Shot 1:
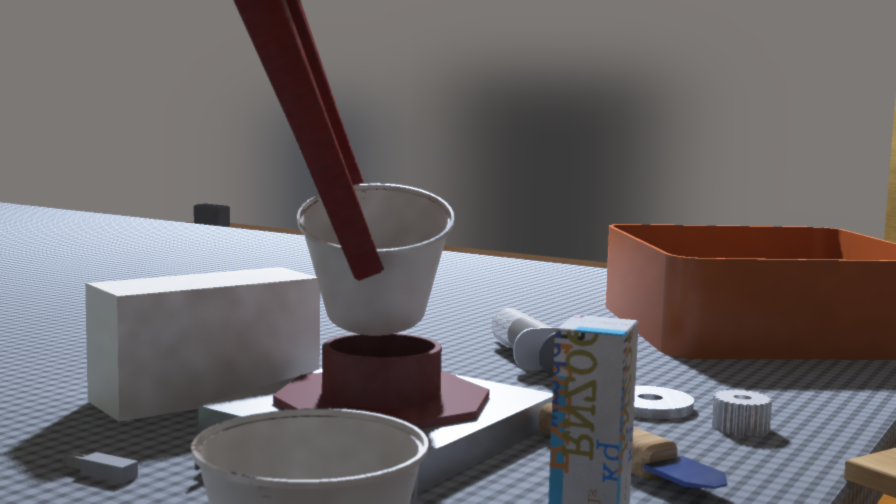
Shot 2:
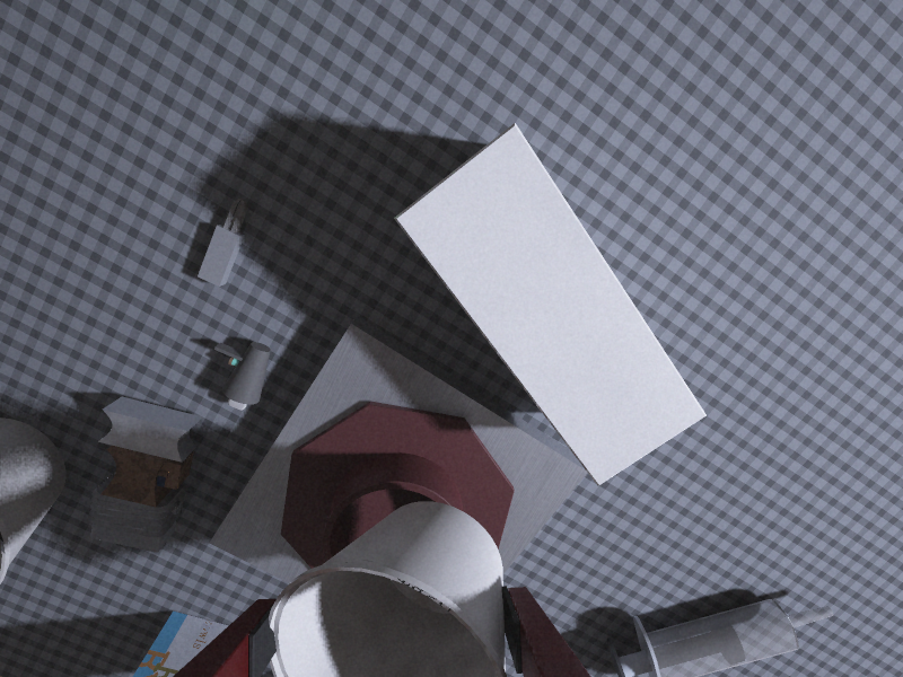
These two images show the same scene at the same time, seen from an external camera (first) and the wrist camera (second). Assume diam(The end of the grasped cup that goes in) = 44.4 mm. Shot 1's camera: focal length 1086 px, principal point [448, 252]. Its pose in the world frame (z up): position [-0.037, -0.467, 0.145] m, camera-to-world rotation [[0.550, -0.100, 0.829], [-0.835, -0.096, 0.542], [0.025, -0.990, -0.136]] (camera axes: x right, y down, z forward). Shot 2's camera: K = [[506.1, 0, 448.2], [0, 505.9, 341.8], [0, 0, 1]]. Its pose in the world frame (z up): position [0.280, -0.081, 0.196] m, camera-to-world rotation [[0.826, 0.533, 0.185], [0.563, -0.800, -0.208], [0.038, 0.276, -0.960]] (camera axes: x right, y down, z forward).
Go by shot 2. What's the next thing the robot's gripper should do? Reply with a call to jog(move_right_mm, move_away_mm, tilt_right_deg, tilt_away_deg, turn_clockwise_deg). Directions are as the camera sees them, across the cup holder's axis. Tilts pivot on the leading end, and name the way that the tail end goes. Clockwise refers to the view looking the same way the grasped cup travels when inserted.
jog(-15.5, 4.5, 19, -1, 0)

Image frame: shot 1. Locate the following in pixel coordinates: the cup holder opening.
[382, 344]

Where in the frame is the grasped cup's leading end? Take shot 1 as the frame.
[376, 309]

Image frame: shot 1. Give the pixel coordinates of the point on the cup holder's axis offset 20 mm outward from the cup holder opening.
[383, 299]

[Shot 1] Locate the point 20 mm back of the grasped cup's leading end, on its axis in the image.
[375, 270]

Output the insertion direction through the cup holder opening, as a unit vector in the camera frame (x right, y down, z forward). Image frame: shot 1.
[-0.02, 0.99, 0.14]

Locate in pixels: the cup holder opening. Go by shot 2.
[394, 545]

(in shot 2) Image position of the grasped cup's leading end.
[438, 559]

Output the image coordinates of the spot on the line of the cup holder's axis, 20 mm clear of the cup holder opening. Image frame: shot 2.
[390, 585]

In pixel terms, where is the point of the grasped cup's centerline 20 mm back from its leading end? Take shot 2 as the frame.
[417, 603]

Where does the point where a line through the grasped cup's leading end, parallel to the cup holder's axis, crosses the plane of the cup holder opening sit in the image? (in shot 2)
[437, 535]

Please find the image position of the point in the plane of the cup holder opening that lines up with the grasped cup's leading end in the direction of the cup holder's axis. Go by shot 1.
[375, 337]

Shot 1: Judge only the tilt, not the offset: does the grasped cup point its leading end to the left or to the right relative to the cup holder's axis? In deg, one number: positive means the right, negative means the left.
1

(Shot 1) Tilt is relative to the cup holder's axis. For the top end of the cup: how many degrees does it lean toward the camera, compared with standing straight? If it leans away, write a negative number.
+19°

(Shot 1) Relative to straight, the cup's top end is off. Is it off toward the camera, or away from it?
toward
